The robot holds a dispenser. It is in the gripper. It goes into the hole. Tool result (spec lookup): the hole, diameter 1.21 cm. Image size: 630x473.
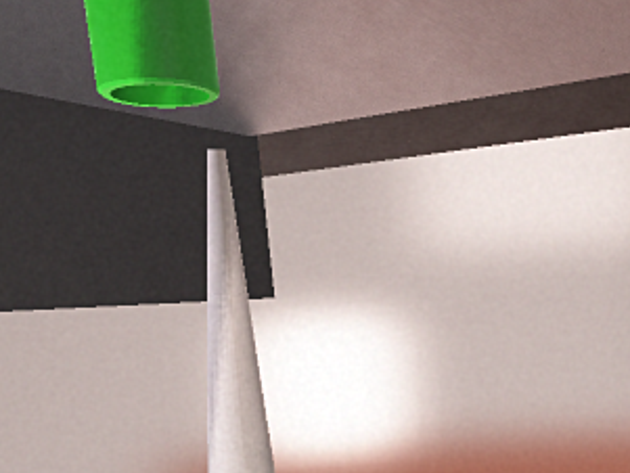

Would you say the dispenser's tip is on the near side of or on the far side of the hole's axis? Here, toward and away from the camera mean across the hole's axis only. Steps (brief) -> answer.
Tip at (216, 150), hole at (160, 95)
Gap along the axis ≈ 8.4 mm
Pushed straight in, it lands at (207, 74)
Its miss has a component of 22.4 px to the near side
Scale that way ≈ 1.97 px/mm
Offset = 22.4 / 1.97 = 11.4 mm
So: Near side
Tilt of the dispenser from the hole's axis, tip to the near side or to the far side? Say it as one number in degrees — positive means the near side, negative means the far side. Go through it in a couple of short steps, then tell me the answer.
If it were straight, the dispenser would be seen about 81° from end-on
It's seen about 85° from end-on
Its back end leans 85 - 81 = 4° to the far side, so its tip points to the near side
So: 4
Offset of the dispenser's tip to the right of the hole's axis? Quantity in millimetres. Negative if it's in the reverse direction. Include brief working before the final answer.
Tip at (216, 150), hole at (160, 95)
Gap along the axis ≈ 8.4 mm
Pushed straight in, it lands at (207, 74)
Its miss has a component of 49.4 px right
Scale that way ≈ 8.57 px/mm
Offset = 49.4 / 8.57 = 5.8 mm
So: 5.8
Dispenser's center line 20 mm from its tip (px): (229, 318)
